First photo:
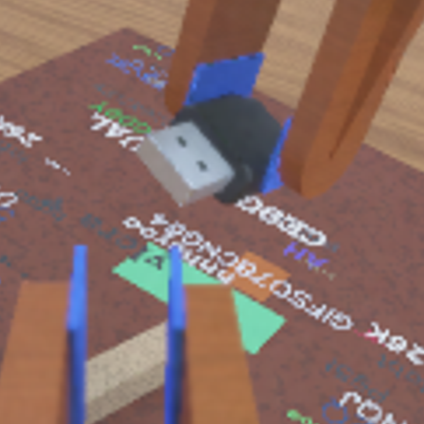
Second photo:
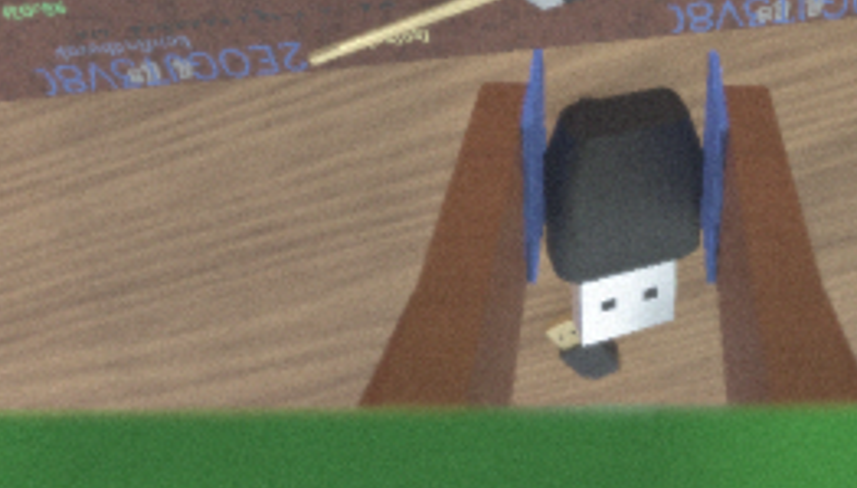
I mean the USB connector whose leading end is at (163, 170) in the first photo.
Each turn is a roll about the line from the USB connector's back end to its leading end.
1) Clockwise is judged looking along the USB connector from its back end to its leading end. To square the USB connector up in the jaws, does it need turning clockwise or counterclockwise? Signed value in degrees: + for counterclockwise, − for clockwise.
-19
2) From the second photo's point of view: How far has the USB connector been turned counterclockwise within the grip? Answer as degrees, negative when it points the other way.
19
